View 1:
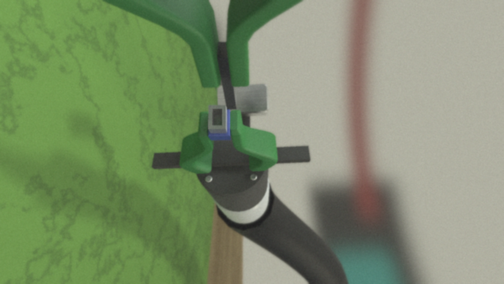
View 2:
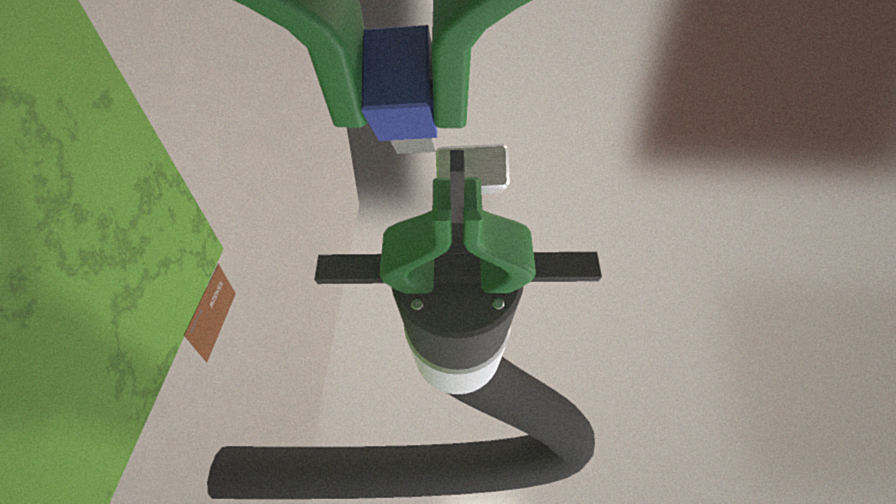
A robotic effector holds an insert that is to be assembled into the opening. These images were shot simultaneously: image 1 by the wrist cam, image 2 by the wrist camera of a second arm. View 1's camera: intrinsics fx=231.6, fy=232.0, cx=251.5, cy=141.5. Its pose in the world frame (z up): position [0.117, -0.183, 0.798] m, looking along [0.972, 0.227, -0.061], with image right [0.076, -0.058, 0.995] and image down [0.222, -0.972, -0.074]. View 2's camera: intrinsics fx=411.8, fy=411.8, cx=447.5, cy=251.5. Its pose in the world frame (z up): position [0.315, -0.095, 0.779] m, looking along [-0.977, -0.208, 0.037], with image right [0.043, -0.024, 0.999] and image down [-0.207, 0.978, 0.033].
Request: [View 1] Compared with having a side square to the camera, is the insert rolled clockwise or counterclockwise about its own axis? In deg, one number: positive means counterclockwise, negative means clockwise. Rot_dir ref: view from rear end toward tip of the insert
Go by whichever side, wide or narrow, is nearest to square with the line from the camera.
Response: -8

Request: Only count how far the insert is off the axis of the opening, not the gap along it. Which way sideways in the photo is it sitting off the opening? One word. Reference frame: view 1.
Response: right

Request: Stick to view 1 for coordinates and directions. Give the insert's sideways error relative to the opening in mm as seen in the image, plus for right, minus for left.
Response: +8.2 mm

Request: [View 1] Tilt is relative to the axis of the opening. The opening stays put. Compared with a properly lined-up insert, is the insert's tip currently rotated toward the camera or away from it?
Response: The tip is rotated 20° toward the camera.

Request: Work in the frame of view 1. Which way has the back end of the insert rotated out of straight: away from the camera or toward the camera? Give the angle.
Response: Away from the camera, 20°
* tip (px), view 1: (231, 102)
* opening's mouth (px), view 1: (217, 116)
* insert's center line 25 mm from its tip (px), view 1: (224, 53)
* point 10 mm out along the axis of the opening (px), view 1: (214, 111)
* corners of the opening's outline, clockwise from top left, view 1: (212, 108), (222, 108), (222, 125), (211, 125)
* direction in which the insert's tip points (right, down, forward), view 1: [0.02, 0.48, 0.87]
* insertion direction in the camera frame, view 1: [-0.05, 0.17, 0.98]
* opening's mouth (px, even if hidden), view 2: (416, 127)
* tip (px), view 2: (457, 160)
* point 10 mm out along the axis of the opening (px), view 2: (422, 144)
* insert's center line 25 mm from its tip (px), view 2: (457, 210)
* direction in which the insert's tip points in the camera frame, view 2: [-0.02, -0.47, -0.88]
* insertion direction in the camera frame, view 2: [-0.08, -0.15, -0.99]
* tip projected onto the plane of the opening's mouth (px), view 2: (451, 127)
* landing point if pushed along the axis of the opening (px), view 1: (233, 115)
